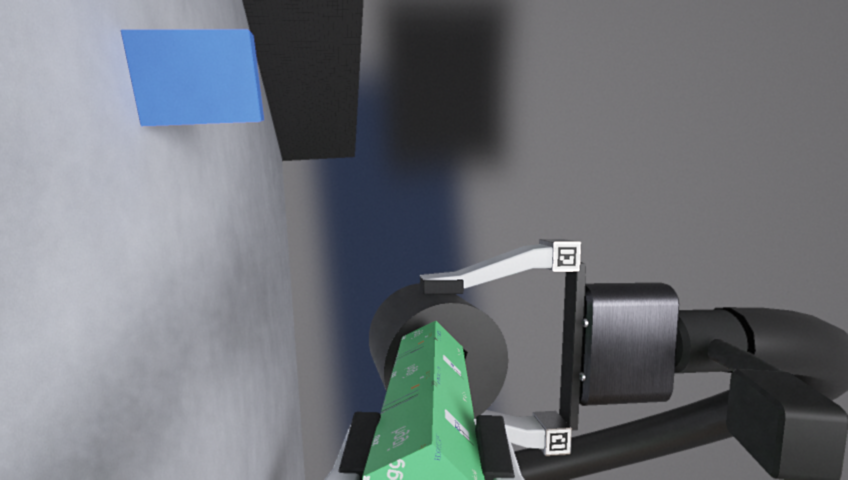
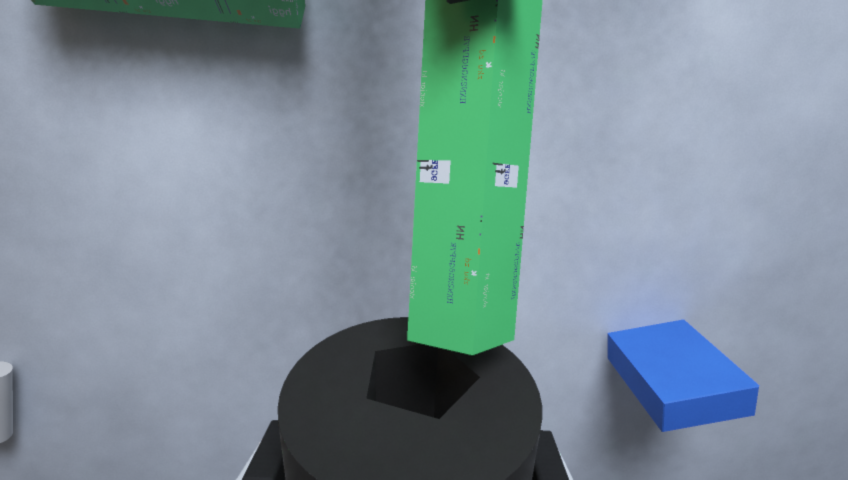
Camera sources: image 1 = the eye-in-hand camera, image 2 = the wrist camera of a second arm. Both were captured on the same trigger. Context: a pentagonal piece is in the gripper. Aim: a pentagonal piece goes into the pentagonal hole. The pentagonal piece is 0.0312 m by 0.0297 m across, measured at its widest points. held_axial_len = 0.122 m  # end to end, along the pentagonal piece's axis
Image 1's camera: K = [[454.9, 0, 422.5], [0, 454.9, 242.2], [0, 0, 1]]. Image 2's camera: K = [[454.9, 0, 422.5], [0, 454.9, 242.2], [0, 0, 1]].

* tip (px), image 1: (430, 351)
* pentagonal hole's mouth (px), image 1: (439, 363)
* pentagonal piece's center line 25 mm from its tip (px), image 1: (429, 368)
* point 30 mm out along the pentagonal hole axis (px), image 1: (456, 386)
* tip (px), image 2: (457, 334)
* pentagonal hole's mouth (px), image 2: (419, 375)
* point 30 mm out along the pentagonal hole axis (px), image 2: (423, 283)
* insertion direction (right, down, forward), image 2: [-0.03, 0.92, 0.40]
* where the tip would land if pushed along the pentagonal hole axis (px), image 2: (455, 359)
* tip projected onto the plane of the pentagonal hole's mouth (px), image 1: (426, 345)

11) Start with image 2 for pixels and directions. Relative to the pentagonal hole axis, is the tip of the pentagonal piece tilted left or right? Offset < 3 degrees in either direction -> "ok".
ok

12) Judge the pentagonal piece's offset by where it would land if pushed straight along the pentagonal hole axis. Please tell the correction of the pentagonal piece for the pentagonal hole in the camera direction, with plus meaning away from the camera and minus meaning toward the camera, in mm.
-8 mm

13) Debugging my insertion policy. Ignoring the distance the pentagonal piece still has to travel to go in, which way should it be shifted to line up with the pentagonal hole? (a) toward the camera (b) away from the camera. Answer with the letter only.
a

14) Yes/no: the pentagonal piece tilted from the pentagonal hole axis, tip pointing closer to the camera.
yes

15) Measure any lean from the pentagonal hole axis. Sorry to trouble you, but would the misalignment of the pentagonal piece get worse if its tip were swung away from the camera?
No

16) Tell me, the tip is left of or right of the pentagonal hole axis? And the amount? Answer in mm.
10 mm right

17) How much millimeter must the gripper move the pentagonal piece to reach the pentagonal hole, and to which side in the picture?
10 mm to the left

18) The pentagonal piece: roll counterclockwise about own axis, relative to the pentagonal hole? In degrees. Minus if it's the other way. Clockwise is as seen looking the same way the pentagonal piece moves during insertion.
-8
